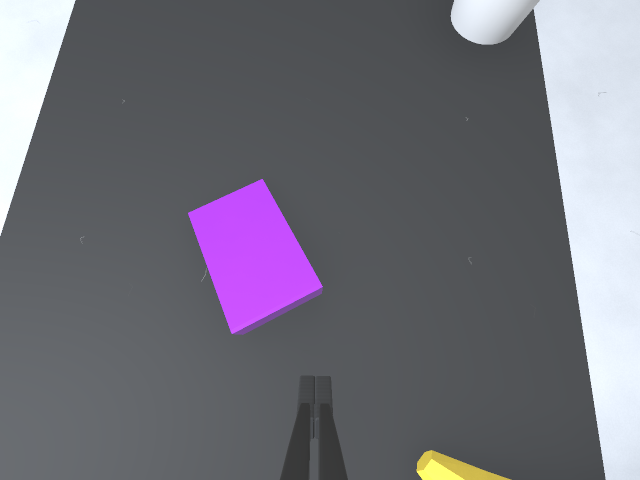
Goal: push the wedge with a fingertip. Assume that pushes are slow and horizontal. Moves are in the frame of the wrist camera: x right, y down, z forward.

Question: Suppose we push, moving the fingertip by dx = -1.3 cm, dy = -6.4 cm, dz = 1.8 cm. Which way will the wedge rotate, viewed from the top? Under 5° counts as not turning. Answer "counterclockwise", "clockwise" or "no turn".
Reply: counterclockwise

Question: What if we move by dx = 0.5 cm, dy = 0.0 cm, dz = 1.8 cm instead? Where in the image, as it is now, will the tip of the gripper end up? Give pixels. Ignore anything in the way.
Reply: (325, 370)
